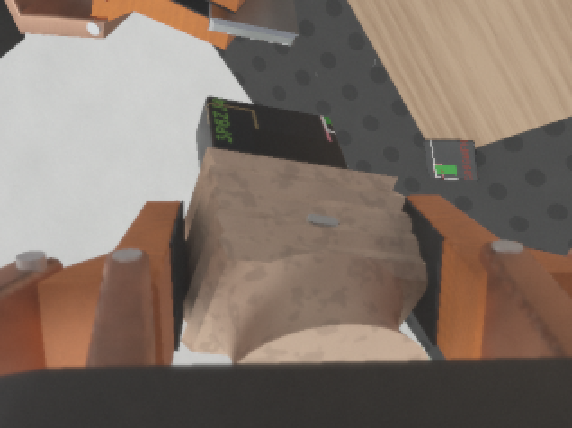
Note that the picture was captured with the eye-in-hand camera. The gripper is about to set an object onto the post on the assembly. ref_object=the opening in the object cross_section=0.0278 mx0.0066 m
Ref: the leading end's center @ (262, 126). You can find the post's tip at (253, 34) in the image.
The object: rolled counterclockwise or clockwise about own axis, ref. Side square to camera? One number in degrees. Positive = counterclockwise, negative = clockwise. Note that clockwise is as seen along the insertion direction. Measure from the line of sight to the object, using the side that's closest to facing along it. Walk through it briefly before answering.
Across its leading end, its midline runs from (200, 115) to (322, 136)
Square to the camera, that would run from (200, 141) to (326, 110)
So it's rolled about 28° clockwise
Answer: -28
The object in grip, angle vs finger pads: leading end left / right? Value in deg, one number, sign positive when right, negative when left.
-5
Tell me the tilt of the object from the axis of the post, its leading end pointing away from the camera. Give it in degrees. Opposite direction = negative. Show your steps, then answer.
Leading end at (262, 126)
50 mm back along its center line: (295, 265)
If it were straight, that would be at (273, 287)
The difference has a component of 18.0 px toward the camera
At about 2.53 px/mm, that's 18.0 / 2.53 = 7.1 mm
Its back end leans asin(7.1 / 50) = 8° that way, so its leading end points away from the camera
Answer: +8
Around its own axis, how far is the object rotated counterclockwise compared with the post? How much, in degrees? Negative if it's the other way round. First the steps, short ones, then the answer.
Across its leading end, its midline runs from (200, 115) to (322, 136)
Matched to the post, that would run from (199, 117) to (323, 134)
So it's rolled about 2° clockwise
Answer: -2
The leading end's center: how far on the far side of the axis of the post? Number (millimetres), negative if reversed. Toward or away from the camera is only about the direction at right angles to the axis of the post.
+6.3
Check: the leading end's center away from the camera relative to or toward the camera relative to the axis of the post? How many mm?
Away, 6.3 mm
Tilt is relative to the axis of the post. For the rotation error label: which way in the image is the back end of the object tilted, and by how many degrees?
Right, 6°
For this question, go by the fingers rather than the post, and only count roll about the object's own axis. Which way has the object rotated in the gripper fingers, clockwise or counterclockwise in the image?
Clockwise
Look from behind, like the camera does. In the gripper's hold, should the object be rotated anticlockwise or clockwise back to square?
It should be rotated anticlockwise by 17 degrees.
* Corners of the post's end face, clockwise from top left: (214, 23), (293, 39), (291, 45), (212, 30)
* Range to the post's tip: 19.7 cm
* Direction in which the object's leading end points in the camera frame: [-0.10, -0.67, 0.73]
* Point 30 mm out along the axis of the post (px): (257, 106)
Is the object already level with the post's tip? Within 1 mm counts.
No
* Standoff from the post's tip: 31.2 mm
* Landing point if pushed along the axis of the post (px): (258, 52)
